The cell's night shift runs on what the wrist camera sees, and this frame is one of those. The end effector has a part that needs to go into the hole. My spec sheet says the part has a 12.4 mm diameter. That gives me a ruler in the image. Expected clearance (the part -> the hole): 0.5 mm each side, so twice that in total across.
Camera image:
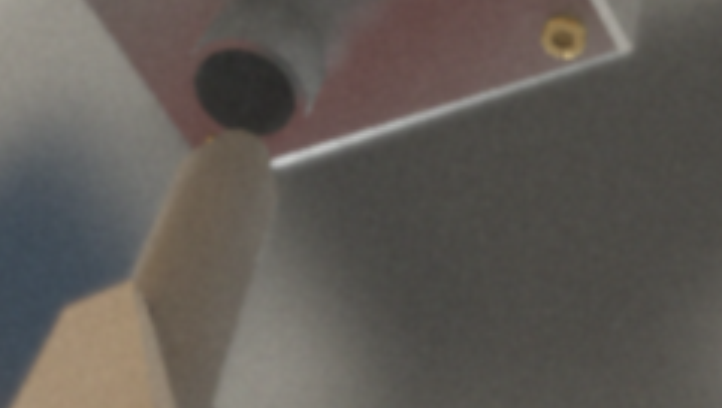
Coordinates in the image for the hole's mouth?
[244, 93]
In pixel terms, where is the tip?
[239, 154]
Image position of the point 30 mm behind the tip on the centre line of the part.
[179, 313]
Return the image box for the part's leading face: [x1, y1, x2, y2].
[211, 130, 268, 179]
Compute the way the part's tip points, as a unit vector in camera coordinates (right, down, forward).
[0.26, -0.55, 0.79]
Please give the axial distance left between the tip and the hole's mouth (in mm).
8 mm
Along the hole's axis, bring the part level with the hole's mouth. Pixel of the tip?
[259, 116]
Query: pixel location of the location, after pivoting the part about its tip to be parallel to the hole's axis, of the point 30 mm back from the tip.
[149, 326]
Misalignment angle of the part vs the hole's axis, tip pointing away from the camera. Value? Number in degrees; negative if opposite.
7
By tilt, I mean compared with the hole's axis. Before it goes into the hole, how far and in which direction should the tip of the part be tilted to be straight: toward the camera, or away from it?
7° toward the camera
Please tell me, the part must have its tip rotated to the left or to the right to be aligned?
To the right.
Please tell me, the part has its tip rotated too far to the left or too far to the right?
Too far to the left.
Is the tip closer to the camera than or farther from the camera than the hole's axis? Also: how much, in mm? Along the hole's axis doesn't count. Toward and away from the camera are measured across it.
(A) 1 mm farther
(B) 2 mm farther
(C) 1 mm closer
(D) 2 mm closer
B
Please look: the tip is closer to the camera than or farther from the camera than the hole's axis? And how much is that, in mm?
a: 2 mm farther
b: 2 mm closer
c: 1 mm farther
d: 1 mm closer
a
